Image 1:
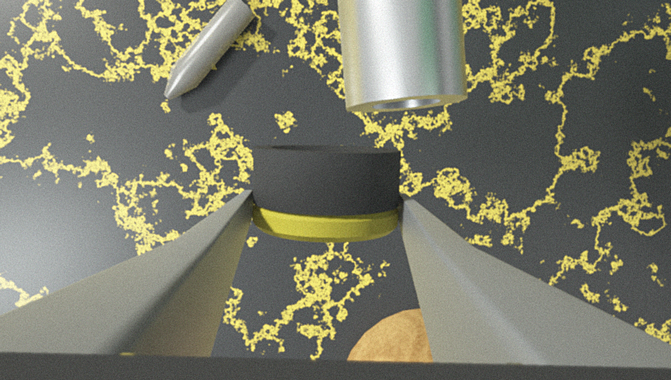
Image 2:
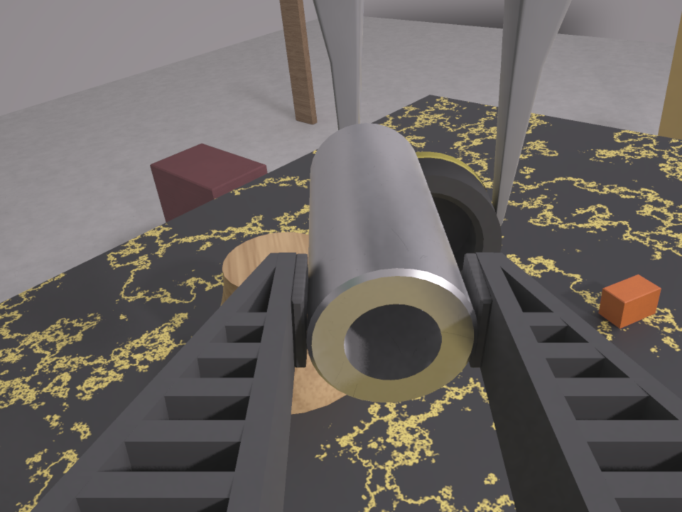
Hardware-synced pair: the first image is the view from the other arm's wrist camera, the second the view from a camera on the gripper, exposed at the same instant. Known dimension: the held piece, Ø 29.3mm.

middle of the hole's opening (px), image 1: [327, 148]
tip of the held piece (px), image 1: [405, 104]
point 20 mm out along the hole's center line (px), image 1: [328, 80]
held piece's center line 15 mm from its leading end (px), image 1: [401, 42]
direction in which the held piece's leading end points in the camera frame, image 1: [0.08, 1.00, 0.06]
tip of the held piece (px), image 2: [364, 176]
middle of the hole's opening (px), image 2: [427, 244]
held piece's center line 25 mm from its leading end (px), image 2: [372, 220]
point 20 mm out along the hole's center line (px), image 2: [431, 277]
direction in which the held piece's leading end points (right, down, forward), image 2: [-0.03, -0.52, 0.85]
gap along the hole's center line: 12.6 mm
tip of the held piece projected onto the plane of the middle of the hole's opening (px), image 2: [366, 161]
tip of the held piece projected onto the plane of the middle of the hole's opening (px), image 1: [403, 155]
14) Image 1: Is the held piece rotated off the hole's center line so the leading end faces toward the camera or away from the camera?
toward
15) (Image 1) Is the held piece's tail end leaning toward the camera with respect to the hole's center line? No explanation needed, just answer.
no
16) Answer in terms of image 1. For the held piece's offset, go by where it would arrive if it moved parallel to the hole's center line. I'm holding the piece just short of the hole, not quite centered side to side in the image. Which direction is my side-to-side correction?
Leftward.
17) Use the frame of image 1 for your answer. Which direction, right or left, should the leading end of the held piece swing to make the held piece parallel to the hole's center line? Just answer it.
left
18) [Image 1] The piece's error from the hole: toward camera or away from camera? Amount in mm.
Toward camera, 24.4 mm.
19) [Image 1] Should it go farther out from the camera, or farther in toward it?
Farther out from the camera, 24.4 mm.
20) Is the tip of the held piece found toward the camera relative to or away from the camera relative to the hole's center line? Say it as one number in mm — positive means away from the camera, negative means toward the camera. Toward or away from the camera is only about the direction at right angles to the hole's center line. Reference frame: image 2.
-27.2
